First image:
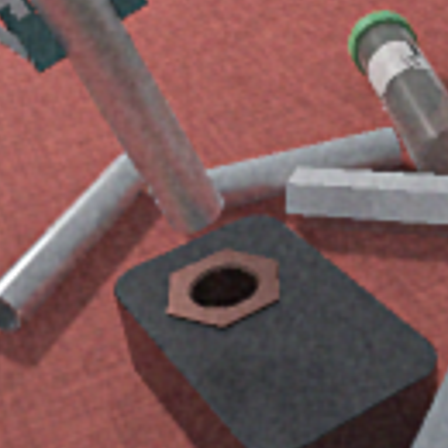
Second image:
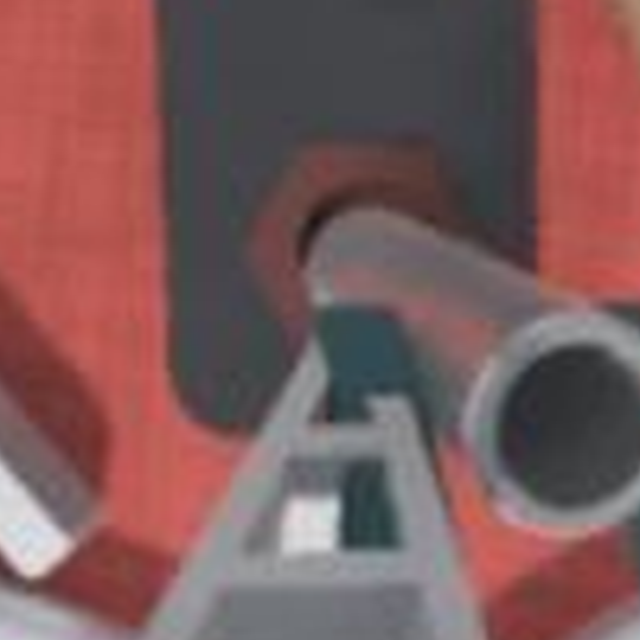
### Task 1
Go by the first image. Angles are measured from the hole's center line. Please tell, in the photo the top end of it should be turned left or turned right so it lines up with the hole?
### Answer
right

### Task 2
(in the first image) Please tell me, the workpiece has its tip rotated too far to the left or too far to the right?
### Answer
Too far to the right.

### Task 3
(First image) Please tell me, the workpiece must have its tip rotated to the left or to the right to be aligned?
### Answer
To the left.

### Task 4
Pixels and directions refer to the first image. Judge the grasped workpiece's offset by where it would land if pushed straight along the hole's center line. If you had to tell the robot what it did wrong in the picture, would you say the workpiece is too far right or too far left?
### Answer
I'd say it's too far left.

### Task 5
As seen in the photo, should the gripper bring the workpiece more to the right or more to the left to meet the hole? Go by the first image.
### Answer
It should bring it more to the right.

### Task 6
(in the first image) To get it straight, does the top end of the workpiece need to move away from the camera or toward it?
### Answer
Away

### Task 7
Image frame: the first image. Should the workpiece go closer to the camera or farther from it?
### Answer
Farther

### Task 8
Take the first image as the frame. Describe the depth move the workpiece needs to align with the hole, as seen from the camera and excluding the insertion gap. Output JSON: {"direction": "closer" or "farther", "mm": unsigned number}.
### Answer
{"direction": "farther", "mm": 1.9}

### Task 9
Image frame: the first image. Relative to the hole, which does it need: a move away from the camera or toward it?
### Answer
away
